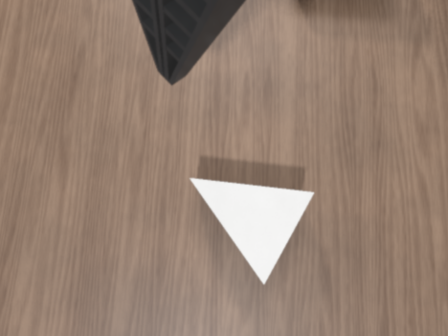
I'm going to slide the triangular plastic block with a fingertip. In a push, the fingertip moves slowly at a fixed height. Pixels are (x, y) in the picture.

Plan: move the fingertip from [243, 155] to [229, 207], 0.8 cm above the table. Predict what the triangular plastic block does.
It slides, and turns counterclockwise by about 15° (seen from above).

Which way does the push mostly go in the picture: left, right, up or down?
down
